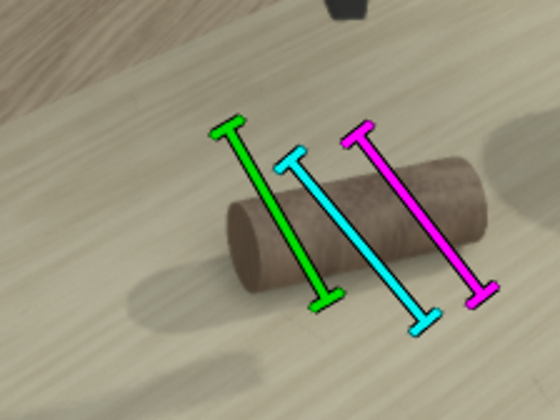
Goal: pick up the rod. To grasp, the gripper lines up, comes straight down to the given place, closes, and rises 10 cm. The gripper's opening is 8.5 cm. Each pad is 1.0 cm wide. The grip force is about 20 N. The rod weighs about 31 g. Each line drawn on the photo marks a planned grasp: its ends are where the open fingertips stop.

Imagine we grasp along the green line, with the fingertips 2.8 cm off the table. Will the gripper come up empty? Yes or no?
Yes
